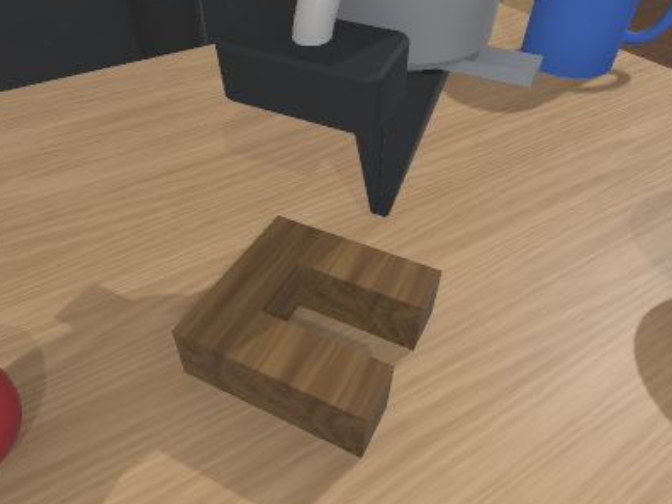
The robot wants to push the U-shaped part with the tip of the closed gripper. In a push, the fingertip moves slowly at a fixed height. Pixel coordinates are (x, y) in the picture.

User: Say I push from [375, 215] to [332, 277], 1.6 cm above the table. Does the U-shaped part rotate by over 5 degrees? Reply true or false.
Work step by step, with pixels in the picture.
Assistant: In the picture, it goes mostly down.
The center of mass is at [305, 317].
The push's line passes through the center of mass.
Pushing down, through the center of mass, slides it with almost no turn.
Answer: false
